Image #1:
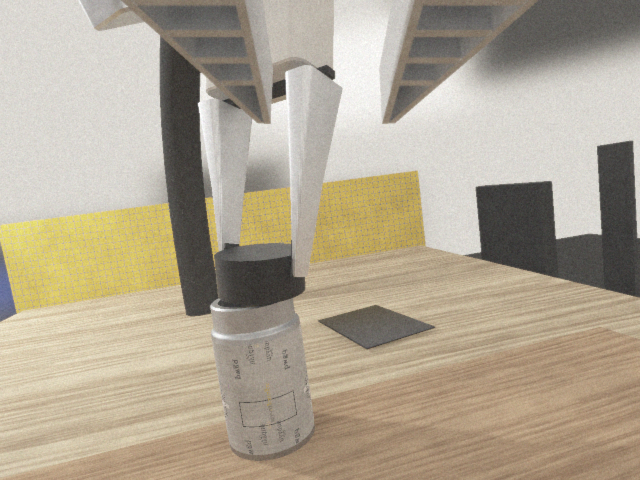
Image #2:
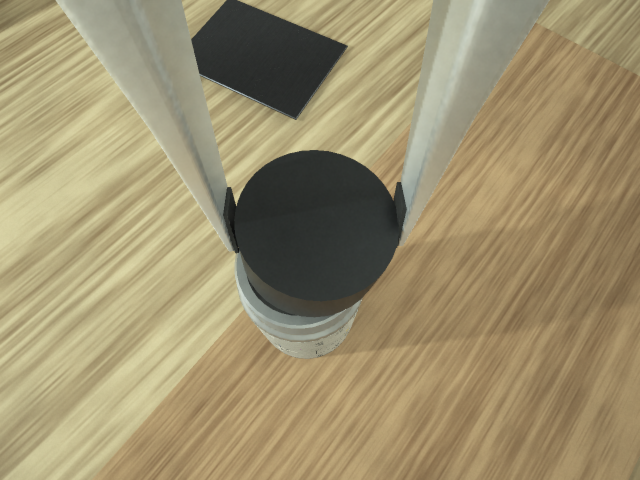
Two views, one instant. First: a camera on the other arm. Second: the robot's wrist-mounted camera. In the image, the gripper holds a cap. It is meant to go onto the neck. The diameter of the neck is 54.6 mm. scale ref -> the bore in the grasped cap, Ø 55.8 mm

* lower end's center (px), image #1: [262, 291]
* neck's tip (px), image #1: [251, 297]
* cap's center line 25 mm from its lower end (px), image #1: [259, 254]
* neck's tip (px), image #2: [299, 262]
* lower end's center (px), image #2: [312, 247]
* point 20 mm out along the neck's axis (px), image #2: [296, 245]
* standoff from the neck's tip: 2.9 mm
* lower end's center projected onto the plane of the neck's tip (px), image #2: [312, 249]
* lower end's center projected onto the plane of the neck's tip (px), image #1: [263, 295]
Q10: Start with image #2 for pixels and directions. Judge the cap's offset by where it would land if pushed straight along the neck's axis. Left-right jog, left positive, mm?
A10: 6.0 mm
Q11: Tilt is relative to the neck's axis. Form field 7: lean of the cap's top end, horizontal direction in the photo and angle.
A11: Right, 5°
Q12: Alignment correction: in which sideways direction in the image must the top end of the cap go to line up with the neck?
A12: Left
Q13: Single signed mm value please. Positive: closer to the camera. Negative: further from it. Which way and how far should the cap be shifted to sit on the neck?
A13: 4.9
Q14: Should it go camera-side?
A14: Yes.
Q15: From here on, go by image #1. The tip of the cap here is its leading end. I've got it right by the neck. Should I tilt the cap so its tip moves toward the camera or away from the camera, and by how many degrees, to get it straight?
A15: Tip toward the camera, 4°
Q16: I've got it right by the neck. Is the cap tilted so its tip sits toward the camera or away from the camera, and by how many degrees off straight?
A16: Tip away from the camera, 4°
